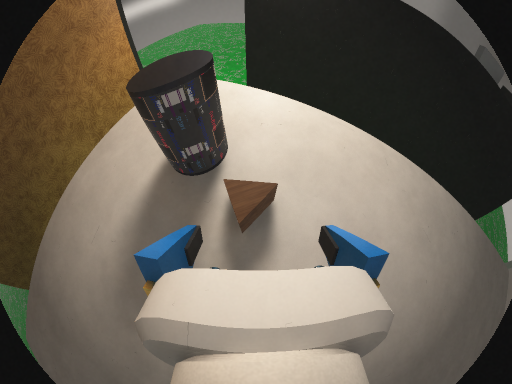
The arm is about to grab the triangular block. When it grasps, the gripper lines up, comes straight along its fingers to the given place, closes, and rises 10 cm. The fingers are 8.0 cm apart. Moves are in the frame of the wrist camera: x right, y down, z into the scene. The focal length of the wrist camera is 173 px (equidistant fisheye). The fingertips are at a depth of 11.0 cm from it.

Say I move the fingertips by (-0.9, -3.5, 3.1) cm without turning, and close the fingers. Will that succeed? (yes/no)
yes

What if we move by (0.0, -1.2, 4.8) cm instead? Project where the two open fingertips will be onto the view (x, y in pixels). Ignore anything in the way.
(216, 208) and (302, 209)

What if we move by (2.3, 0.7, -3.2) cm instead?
(228, 264) and (372, 254)
